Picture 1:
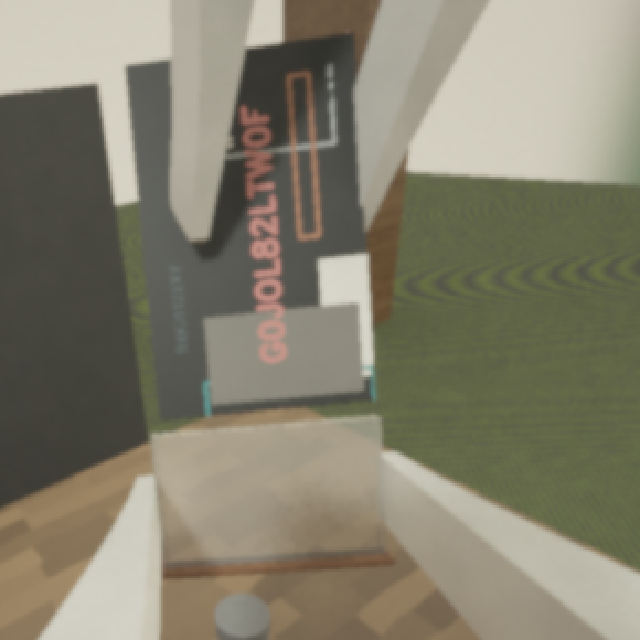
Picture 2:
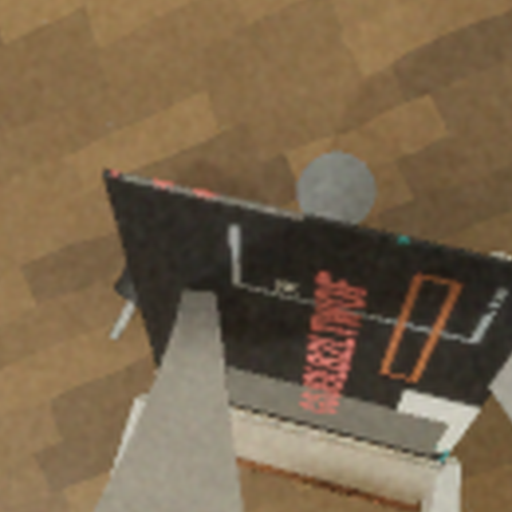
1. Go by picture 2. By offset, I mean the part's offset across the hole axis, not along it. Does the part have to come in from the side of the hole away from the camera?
No
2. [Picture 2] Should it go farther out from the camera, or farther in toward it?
Farther out from the camera, 1.7 mm.
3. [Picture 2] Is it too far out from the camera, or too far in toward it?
Too far in toward the camera, 1.7 mm.
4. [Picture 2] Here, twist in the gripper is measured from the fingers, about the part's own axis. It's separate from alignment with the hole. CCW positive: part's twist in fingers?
-21°
